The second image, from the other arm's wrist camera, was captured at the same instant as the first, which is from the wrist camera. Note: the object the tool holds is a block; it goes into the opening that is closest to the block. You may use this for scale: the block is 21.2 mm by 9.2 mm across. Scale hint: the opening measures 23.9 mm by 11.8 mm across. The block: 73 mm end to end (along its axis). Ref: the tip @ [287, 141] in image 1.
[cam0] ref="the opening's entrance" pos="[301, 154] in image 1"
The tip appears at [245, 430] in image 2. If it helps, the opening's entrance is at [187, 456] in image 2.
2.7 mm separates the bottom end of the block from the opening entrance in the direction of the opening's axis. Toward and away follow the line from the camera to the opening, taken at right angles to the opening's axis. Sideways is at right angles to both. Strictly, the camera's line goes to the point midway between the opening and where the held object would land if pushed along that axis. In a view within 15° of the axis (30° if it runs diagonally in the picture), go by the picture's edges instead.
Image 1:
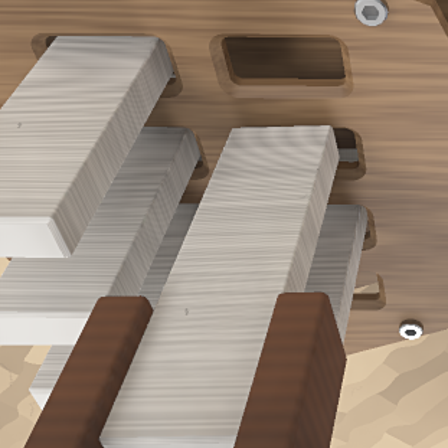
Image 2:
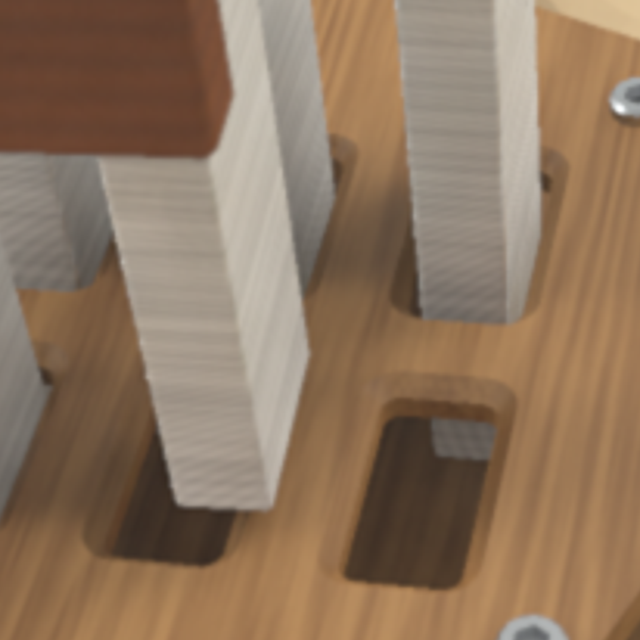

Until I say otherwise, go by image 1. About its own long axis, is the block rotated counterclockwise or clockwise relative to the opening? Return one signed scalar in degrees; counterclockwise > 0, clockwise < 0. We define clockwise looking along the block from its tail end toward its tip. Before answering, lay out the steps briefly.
Across its tip, its midline runs from [240, 142] to [333, 140]
Matched to the opening, that would run from [240, 140] to [333, 141]
So it's rolled about 3° counterclockwise
=> 3
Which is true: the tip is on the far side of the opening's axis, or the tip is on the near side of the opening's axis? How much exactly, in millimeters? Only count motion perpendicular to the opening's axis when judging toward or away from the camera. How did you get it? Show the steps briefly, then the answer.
Image 1: tip at [287, 141], opening at [301, 154]
Image 2: tip at [245, 430], opening at [187, 456]
Let g be the gap along the axis, d the offset away from image 1's camera, and s the offset to the right in image 1
s ≈ -3.7 mm
In image 1 it looks -1.8 mm out along the axis: 0.68 g + 0.74 d + 0.01 s = -1.8
In image 2 it looks 5.9 mm across the axis (right is positive): -0.69 d - 0.72 s = 5.9
Solving: g = 2.5 mm, d = -4.7 mm
=> near side, 4.7 mm
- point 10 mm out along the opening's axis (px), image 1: [291, 184]
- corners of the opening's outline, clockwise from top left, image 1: [241, 132], [352, 133], [358, 174], [252, 174]
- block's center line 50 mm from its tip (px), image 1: [221, 331]
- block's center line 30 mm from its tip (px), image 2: [199, 184]
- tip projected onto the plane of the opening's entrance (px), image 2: [248, 449]
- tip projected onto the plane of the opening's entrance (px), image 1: [289, 133]
